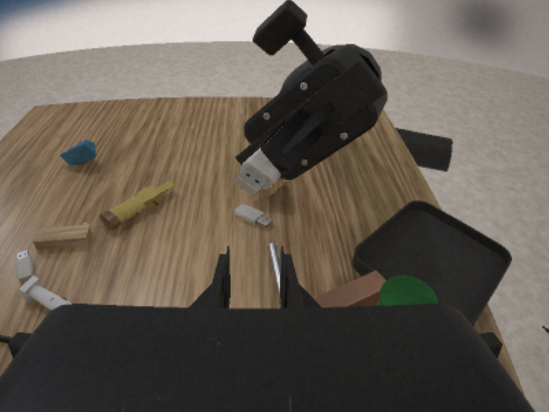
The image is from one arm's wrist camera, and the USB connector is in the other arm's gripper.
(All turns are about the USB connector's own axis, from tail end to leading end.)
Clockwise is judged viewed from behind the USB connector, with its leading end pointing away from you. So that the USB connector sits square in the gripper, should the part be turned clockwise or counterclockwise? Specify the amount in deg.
counterclockwise, 18°

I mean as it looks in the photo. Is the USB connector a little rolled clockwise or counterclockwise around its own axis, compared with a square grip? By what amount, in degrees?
counterclockwise, 18°

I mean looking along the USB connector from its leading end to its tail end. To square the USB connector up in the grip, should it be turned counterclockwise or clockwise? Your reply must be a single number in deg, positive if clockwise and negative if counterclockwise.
+18

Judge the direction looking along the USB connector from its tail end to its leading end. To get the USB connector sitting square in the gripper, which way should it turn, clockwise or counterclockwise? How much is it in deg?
counterclockwise, 18°
